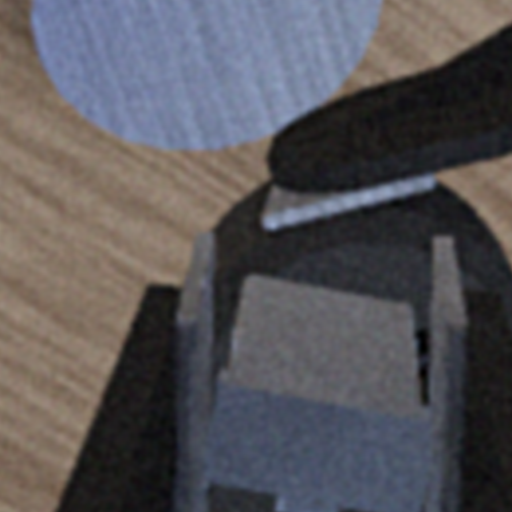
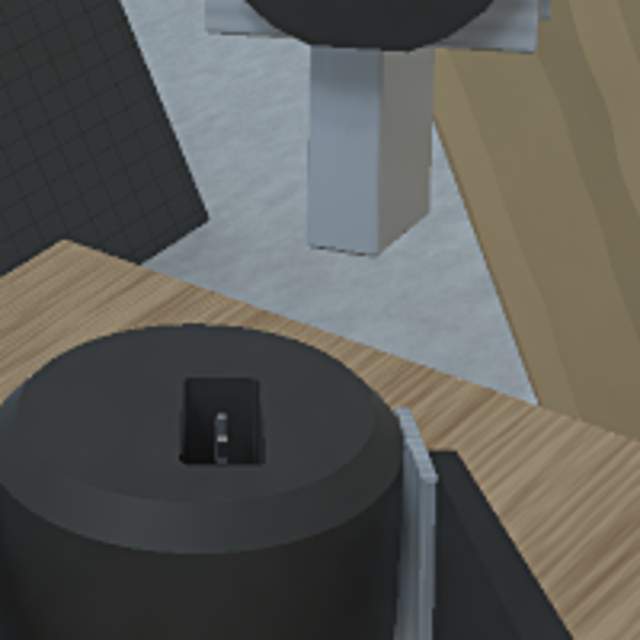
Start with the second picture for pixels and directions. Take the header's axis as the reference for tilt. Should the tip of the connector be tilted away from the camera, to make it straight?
Yes
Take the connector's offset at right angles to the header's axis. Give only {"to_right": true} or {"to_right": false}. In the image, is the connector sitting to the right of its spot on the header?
{"to_right": true}
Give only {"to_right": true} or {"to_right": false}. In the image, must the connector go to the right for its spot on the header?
{"to_right": false}
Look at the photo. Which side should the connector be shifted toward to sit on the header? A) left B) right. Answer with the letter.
A
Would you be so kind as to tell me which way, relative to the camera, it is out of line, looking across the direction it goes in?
Away from the camera
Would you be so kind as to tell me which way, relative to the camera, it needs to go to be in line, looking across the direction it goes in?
Toward the camera
